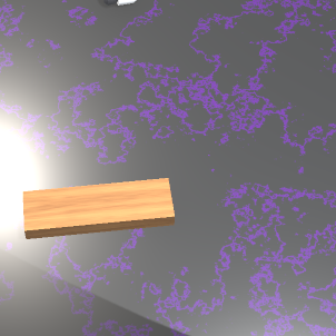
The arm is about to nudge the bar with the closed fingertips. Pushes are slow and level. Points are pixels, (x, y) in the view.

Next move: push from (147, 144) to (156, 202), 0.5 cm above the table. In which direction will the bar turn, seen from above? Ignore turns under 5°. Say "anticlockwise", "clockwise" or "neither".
clockwise
